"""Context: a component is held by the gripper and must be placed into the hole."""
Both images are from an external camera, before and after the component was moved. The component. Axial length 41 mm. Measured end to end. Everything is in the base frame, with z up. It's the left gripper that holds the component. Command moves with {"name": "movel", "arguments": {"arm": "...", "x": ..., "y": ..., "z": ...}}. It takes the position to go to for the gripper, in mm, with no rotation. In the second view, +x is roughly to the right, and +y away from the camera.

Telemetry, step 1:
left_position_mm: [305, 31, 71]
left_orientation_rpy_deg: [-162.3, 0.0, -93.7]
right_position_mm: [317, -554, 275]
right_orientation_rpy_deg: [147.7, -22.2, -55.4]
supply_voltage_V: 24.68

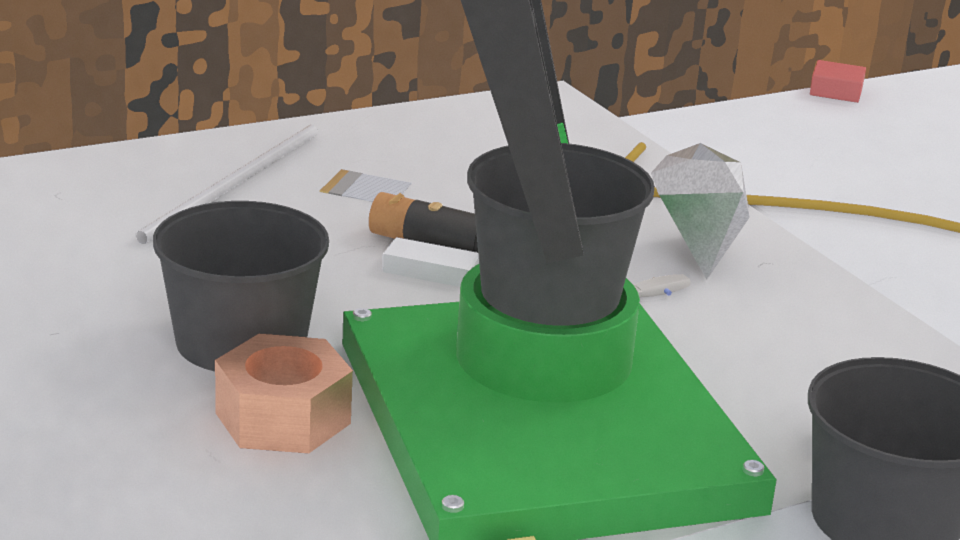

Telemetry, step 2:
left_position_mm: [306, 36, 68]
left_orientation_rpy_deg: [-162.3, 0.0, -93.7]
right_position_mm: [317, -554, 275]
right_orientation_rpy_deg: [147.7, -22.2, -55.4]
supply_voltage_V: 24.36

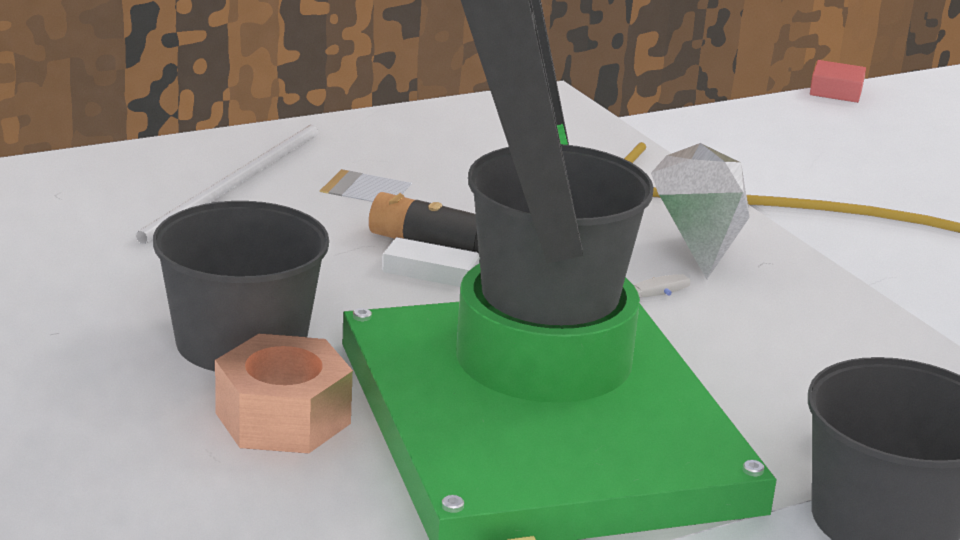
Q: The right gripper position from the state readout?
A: [317, -554, 275]
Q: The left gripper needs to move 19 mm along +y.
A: {"name": "movel", "arguments": {"arm": "left", "x": 306, "y": 55, "z": 68}}
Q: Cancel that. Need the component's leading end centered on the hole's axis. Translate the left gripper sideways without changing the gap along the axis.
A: {"name": "movel", "arguments": {"arm": "left", "x": 306, "y": 37, "z": 68}}
